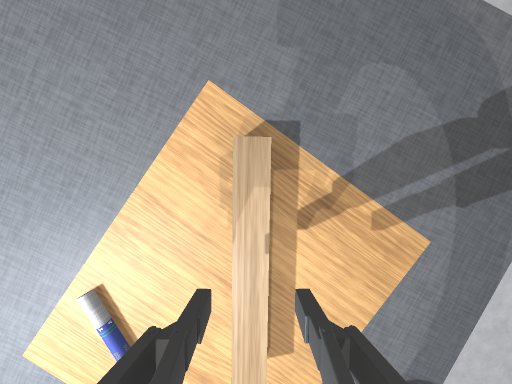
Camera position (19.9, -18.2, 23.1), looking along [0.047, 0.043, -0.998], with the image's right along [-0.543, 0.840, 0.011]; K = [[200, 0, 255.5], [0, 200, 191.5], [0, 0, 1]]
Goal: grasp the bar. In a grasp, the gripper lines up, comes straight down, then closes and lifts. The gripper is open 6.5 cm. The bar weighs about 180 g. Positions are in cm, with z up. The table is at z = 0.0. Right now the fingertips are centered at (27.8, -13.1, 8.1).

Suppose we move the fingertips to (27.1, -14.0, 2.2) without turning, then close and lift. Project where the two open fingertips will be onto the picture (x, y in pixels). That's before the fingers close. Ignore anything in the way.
(219, 256) and (280, 256)

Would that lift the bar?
Yes
